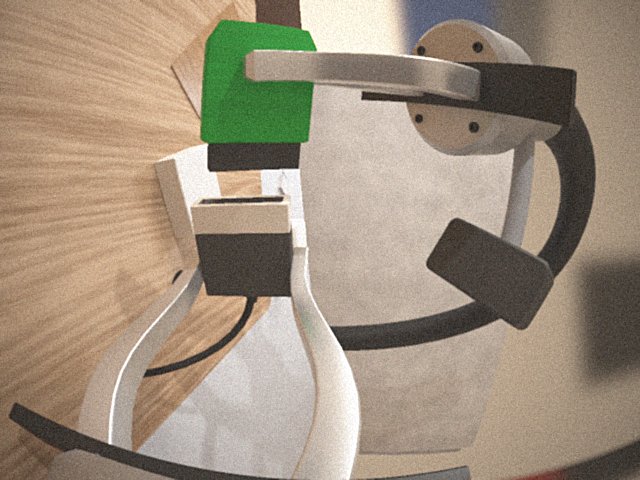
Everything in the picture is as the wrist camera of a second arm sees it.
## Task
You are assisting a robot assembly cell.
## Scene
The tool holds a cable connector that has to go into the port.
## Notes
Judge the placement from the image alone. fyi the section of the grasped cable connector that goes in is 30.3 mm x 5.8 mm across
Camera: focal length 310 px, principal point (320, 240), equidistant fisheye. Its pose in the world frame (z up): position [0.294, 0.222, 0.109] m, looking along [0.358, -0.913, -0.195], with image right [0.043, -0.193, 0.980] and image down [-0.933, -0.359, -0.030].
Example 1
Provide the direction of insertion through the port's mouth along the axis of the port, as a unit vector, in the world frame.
[-0.69, -0.72, -0.11]
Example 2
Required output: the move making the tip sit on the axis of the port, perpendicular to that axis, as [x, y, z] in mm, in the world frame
[2.5, -1.3, -7.1]
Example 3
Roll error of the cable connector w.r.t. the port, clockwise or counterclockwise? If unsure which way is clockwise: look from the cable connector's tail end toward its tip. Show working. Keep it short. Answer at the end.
Across its tip, its midline runs from (208, 170) to (296, 167)
Matched to the port, that would run from (210, 166) to (299, 171)
So it's rolled about 26° counterclockwise
Final answer: Counterclockwise
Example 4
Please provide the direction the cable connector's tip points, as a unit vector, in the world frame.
[-0.71, -0.68, -0.20]
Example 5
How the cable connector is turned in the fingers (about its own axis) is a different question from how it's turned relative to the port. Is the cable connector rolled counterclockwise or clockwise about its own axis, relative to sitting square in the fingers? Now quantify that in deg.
0°
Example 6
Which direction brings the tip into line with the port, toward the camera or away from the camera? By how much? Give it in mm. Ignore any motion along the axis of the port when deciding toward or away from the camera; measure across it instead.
5.3 mm away
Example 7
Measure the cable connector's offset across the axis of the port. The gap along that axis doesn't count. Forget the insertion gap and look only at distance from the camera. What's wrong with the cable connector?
Too close to the camera.
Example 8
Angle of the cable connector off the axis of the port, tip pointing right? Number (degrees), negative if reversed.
-6
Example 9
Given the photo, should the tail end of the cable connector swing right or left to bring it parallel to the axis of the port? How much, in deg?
6° left
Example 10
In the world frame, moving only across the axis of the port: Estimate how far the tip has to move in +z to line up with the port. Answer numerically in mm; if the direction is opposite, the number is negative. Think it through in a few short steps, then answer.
Move right ≈ -5.4 mm, along [0.22, -0.35, 0.91]
Move away from the camera ≈ 5.3 mm, along [0.69, -0.60, -0.39]
z: -5.4 × 0.91 + 5.3 × -0.39 = -7.0 mm
Final answer: -7.0
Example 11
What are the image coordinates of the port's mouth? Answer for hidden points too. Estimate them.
(240, 200)
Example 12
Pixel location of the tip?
(253, 168)
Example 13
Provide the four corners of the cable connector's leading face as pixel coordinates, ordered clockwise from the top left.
(206, 169), (292, 166), (299, 169), (209, 172)
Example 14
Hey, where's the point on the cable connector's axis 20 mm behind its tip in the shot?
(257, 107)
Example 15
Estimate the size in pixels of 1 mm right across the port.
2.8
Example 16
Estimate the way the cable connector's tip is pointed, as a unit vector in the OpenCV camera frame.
[-0.09, 0.91, 0.41]
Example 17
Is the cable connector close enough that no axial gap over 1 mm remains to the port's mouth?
No
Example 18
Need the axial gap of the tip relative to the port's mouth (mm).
12.1
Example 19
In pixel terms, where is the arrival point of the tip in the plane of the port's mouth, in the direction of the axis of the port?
(256, 203)
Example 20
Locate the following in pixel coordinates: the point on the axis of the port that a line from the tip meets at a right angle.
(237, 167)
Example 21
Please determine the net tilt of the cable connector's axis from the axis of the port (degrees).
6
